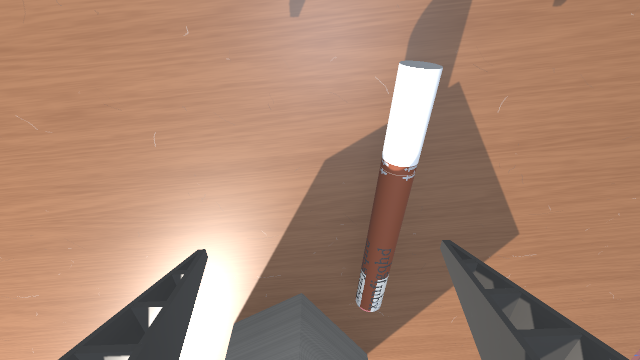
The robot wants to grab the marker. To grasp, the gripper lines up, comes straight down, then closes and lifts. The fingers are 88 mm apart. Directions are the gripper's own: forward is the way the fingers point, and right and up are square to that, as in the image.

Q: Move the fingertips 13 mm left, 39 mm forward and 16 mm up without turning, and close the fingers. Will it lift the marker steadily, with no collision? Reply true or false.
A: false

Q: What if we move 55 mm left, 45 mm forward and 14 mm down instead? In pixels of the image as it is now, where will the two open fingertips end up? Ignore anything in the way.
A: (134, 213) and (300, 207)

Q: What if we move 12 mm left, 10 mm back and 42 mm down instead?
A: (194, 344) and (404, 336)

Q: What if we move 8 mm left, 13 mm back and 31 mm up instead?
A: (138, 209) and (449, 197)
